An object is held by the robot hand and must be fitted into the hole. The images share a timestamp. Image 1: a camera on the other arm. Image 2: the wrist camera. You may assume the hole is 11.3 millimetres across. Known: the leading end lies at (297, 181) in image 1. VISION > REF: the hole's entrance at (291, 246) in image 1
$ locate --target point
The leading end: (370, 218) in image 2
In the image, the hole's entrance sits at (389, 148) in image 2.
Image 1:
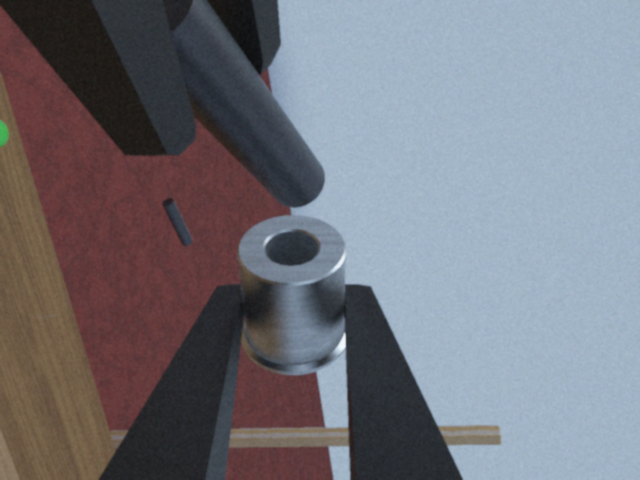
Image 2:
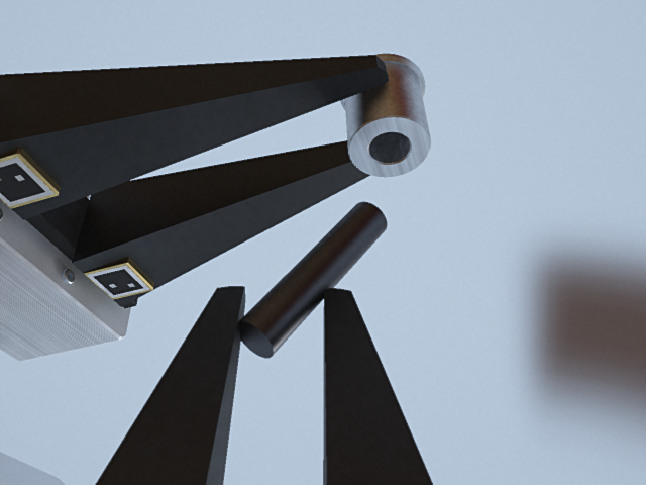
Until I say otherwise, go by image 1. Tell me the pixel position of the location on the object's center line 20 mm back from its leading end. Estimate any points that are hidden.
(252, 126)
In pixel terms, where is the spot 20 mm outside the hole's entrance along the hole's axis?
(288, 164)
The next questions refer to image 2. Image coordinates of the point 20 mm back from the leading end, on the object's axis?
(326, 264)
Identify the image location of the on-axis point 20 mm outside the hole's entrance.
(396, 203)
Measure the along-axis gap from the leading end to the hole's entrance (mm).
21.2 mm
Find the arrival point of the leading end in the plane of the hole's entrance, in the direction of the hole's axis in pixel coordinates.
(364, 160)
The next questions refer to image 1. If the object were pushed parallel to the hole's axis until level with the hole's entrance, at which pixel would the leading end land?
(300, 271)
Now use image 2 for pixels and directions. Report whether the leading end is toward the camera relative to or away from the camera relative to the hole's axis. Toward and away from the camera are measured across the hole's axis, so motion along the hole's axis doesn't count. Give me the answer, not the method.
Away
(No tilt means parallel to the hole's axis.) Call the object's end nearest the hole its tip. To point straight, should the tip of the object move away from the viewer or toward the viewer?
toward
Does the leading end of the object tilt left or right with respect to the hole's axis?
Right
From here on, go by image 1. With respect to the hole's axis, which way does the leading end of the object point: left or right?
Right
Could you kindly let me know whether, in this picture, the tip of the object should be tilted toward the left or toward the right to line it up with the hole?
The tip should be tilted toward the left.
